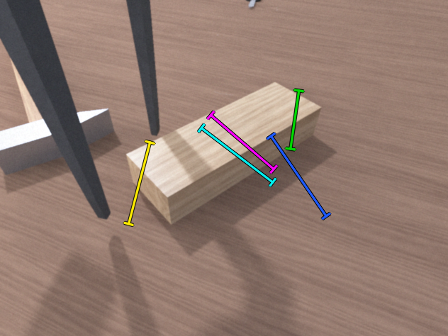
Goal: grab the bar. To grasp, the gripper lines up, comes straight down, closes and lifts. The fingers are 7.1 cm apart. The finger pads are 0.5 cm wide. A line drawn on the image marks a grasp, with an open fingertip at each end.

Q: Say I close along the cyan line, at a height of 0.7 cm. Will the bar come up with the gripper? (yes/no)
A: yes
